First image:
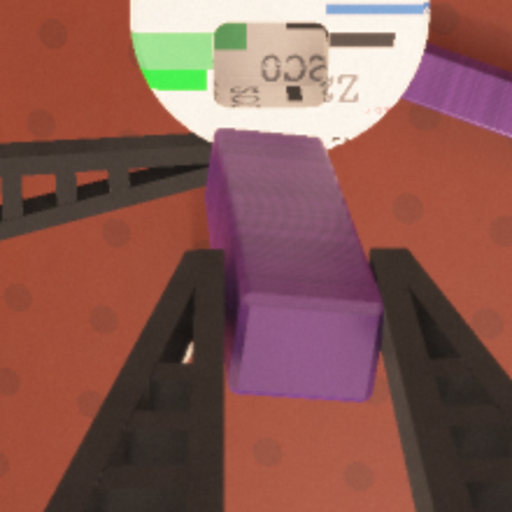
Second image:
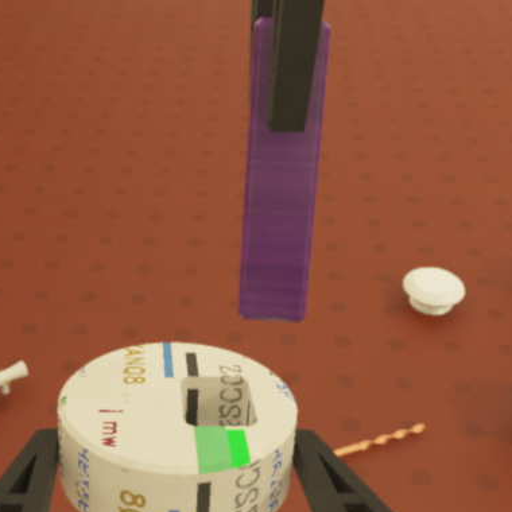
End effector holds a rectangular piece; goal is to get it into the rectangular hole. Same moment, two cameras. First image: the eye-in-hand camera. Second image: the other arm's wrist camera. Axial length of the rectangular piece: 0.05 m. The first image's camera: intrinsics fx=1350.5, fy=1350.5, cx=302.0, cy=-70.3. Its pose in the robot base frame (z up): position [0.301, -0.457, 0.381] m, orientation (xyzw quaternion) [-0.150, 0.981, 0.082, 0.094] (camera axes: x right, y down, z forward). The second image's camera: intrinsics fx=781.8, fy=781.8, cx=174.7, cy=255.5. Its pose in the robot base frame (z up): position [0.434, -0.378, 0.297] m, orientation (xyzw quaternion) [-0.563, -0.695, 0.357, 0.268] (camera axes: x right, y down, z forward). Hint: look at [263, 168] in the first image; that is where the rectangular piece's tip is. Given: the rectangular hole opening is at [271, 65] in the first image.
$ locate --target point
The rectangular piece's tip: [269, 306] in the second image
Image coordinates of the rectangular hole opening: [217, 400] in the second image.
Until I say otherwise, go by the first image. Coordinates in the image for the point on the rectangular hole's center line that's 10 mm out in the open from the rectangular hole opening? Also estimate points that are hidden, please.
[273, 86]

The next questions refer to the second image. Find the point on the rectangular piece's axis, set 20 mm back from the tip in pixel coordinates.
[277, 199]

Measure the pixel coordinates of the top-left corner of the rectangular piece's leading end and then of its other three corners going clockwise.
[243, 292], [294, 295], [298, 322], [243, 319]

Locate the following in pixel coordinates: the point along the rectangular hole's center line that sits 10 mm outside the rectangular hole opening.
[220, 354]

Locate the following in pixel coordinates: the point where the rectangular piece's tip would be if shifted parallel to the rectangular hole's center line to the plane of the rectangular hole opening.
[261, 405]

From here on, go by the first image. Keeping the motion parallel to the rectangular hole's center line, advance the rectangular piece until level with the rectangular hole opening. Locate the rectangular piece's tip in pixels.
[259, 116]

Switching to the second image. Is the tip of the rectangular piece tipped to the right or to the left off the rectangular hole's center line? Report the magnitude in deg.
right, 0.5°

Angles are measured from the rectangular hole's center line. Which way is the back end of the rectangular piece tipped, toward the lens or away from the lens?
Away from the lens

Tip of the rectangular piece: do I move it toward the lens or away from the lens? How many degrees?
Away from the lens, 3.7°

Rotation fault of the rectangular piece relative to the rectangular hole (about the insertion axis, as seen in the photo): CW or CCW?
CW

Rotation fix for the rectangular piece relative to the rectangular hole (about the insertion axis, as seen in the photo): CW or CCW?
CCW

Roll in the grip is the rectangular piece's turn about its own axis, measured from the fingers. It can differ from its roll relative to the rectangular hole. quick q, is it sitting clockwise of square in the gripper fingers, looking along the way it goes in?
yes

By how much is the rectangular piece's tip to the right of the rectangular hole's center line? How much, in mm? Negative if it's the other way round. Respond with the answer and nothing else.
8.5

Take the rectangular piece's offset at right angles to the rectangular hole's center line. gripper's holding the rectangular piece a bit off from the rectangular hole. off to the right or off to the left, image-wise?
to the right

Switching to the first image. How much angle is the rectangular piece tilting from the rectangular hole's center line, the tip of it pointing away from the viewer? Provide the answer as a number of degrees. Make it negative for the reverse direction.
-0.5

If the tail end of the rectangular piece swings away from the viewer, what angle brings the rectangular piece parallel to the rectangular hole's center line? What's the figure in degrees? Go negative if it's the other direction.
-0.5
